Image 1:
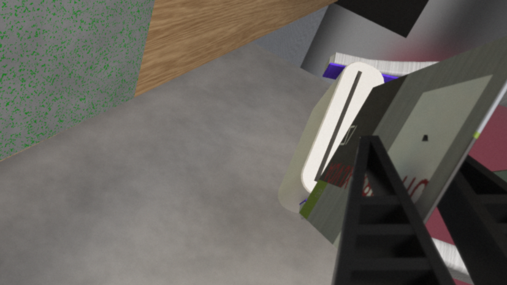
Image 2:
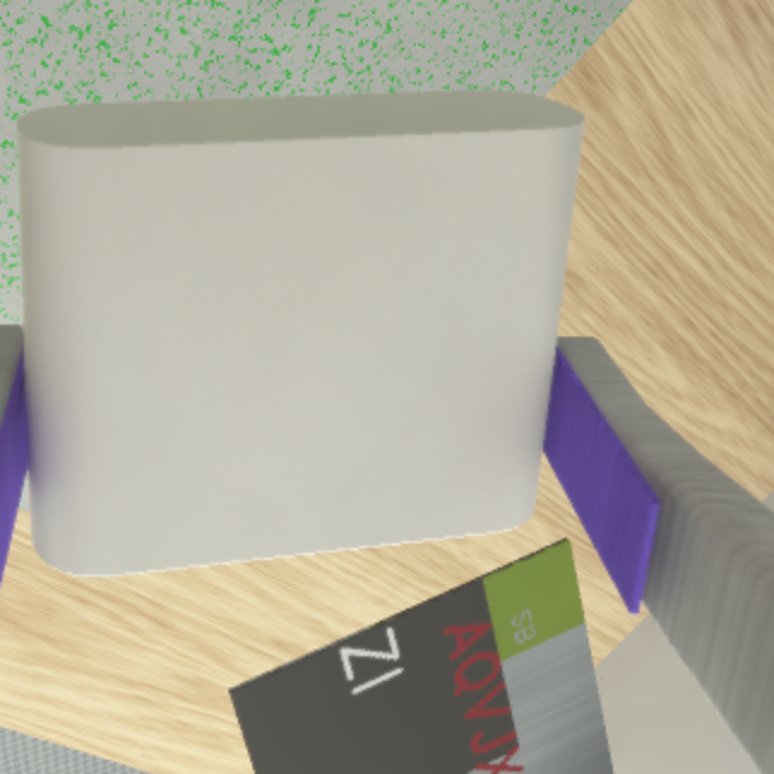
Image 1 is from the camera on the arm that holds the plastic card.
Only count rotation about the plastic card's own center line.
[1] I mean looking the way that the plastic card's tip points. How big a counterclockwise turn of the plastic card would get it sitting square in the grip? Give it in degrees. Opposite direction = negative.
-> +30.5
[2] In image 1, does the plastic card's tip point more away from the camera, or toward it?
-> away
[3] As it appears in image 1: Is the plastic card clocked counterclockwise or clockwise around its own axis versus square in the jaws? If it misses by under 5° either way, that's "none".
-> clockwise
